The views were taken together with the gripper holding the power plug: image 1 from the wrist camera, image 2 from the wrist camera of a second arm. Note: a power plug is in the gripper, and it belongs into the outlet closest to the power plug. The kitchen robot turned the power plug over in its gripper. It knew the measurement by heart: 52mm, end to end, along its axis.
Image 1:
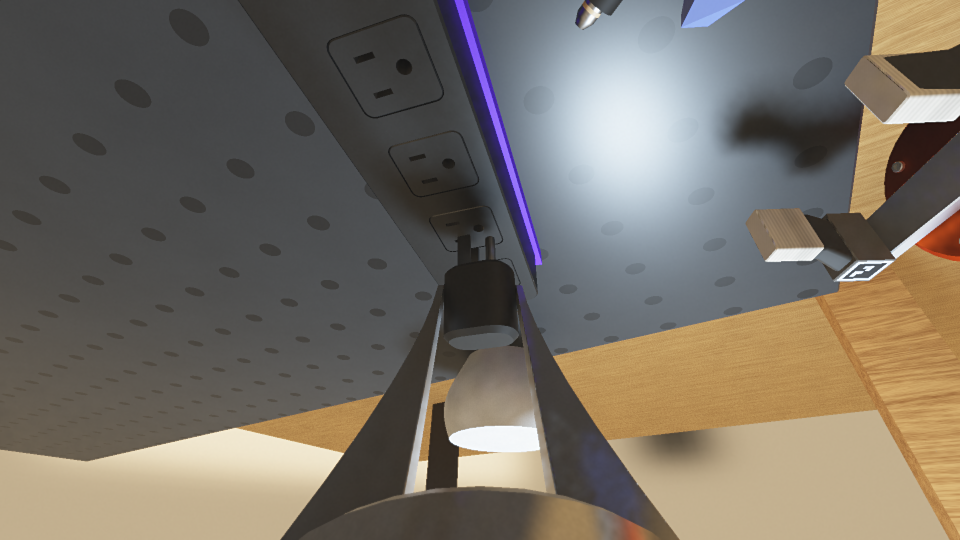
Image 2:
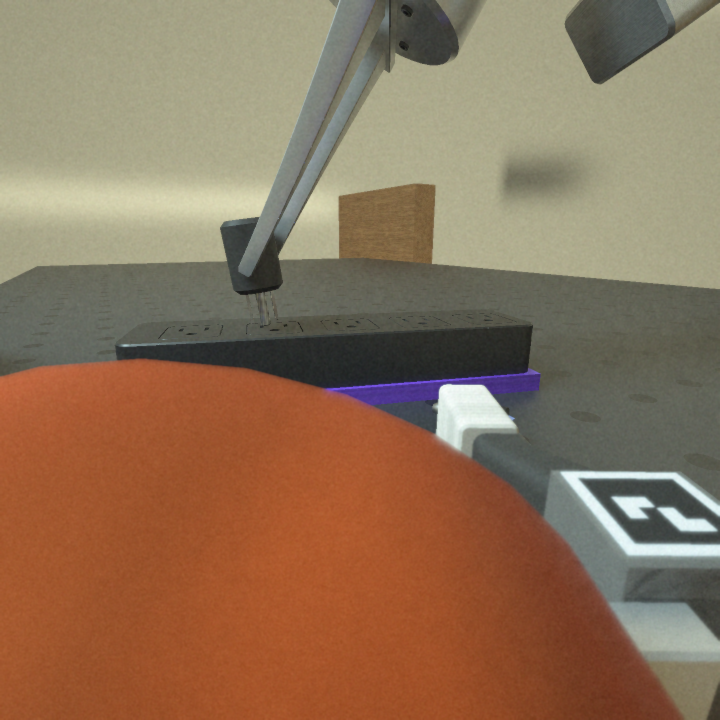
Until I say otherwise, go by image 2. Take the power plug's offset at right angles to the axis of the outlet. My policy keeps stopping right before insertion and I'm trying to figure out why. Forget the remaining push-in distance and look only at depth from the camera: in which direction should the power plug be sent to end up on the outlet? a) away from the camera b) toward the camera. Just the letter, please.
a

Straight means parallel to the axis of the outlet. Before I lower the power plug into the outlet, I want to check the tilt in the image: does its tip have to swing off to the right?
No

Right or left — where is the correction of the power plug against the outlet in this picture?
Right

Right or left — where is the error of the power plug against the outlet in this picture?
Left
